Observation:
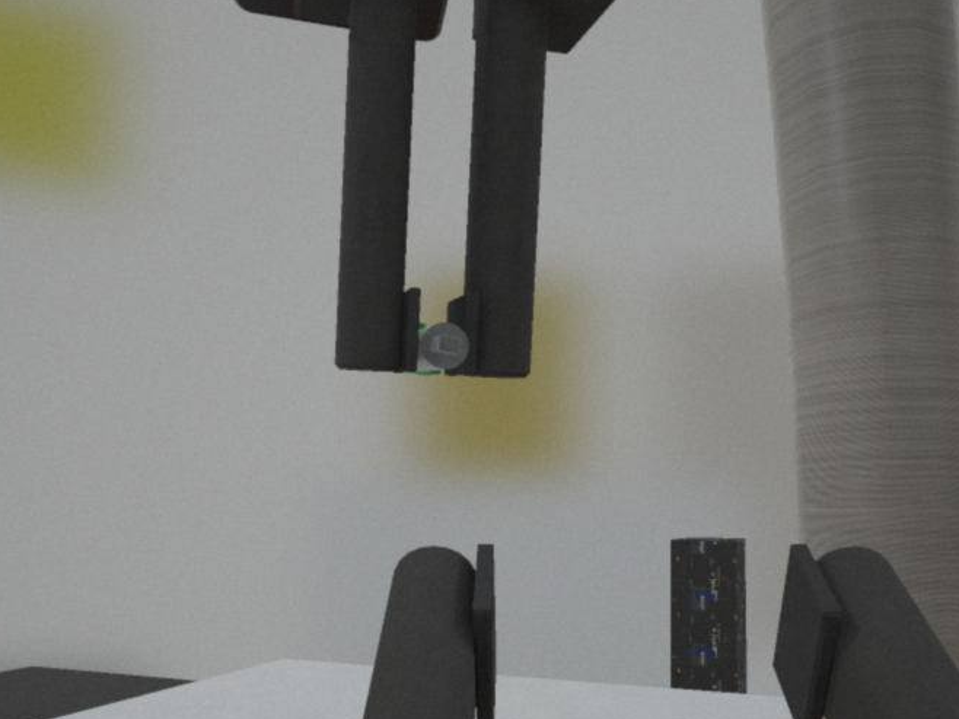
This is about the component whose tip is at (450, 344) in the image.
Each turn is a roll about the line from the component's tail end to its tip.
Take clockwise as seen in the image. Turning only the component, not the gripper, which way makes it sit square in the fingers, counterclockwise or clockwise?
Counterclockwise
